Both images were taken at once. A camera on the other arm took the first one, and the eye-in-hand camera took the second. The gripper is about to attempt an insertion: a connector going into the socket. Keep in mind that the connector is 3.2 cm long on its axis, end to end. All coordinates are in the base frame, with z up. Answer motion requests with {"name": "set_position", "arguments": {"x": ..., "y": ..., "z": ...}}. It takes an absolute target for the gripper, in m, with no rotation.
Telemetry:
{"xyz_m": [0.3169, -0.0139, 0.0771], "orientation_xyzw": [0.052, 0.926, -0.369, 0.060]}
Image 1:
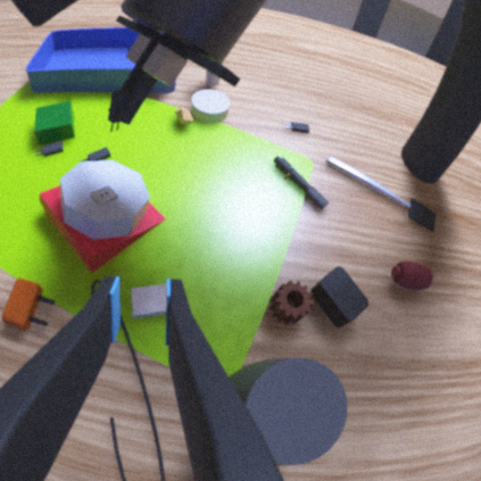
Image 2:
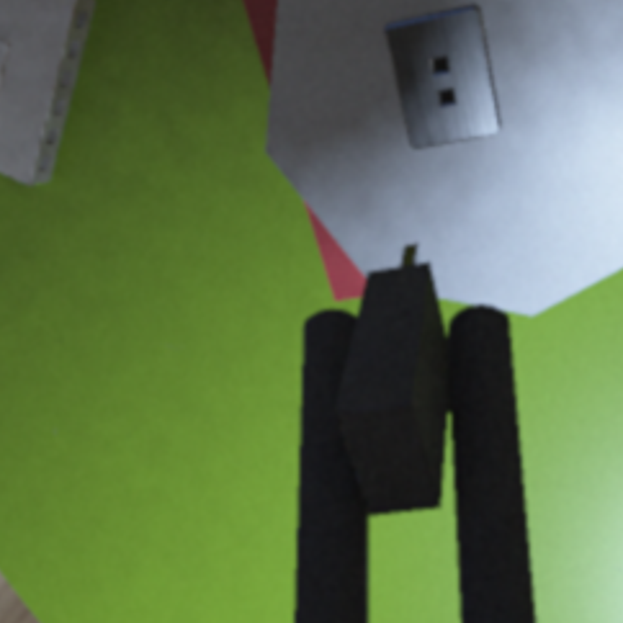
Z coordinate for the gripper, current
0.0771
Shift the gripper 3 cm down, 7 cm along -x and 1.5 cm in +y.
{"name": "set_position", "arguments": {"x": 0.2469, "y": 0.0011, "z": 0.0471}}
